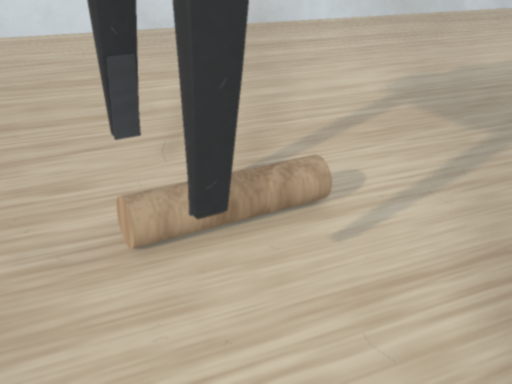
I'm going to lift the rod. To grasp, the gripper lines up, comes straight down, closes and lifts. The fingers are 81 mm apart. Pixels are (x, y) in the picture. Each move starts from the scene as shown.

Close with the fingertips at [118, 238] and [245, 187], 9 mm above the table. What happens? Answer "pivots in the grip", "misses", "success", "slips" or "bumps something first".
bumps something first

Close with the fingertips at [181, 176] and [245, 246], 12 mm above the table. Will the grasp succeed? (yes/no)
yes

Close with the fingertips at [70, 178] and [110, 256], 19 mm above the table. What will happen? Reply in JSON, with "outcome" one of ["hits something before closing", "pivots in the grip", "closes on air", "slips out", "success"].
{"outcome": "closes on air"}
